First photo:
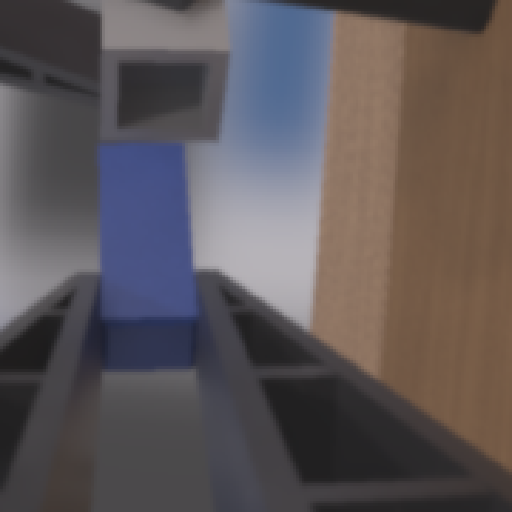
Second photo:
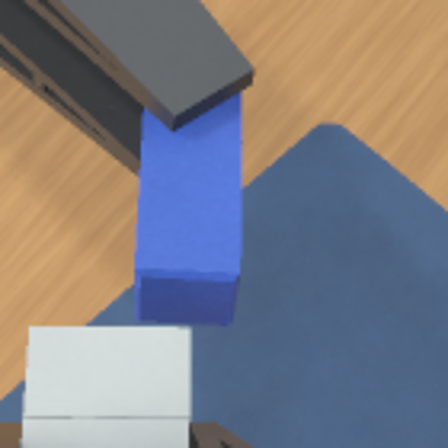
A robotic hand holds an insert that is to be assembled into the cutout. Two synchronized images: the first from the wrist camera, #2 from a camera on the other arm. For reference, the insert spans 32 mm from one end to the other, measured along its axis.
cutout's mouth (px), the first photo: [162, 96]
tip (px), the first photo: [141, 168]
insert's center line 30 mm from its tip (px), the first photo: [148, 334]
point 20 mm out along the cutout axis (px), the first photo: [166, 195]
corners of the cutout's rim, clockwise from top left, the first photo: [118, 61], [211, 63], [204, 130], [116, 128]
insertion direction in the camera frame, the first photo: [-0.04, -0.79, 0.62]
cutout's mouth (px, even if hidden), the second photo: [113, 361]
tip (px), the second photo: [185, 302]
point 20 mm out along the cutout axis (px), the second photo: [118, 221]
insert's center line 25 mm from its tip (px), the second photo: [190, 138]
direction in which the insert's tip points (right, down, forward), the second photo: [-0.06, 0.92, -0.38]
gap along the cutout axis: 7 mm
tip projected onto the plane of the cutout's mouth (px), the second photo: [184, 351]
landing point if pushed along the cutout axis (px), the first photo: [140, 137]
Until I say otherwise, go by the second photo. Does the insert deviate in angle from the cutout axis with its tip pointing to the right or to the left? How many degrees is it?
left, 1.4°
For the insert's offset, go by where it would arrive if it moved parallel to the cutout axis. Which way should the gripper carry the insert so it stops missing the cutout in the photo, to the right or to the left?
It should carry it to the left.
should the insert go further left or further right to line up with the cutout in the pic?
further left
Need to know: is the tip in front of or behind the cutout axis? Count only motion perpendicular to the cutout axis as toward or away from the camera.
in front
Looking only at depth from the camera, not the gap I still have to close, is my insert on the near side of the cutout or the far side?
It's on the near side.
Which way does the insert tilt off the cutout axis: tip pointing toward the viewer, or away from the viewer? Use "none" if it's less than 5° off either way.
none
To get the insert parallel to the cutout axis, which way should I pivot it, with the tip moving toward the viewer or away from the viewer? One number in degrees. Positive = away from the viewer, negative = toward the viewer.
+1.2
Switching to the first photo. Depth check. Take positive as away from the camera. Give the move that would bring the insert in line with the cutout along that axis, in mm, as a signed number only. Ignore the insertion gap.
-8
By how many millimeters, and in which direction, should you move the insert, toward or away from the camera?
8 mm toward the camera
